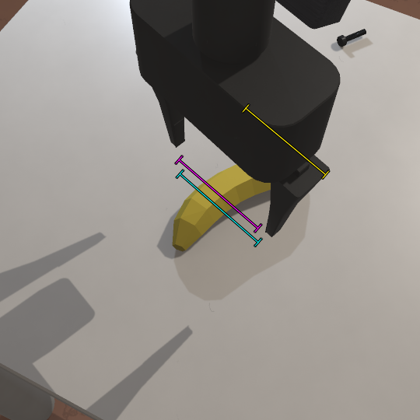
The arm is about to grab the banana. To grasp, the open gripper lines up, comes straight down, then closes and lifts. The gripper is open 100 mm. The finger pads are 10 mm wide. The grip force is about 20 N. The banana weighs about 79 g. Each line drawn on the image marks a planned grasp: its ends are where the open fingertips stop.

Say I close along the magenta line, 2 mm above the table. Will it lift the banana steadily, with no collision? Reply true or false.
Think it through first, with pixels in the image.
Open fingertips: (178, 159) and (258, 228)
Way in: clear.
The fingers overlap it by 28 mm from their tips.
Width at the pads: 36 mm
Once gripped, the pads press on it about 10° from head-on.
Weight: about 79 g
Center of mass: (231, 192), 4 mm horizontally from the middle of where it's gripped
The pads can hold that.
Answer: true
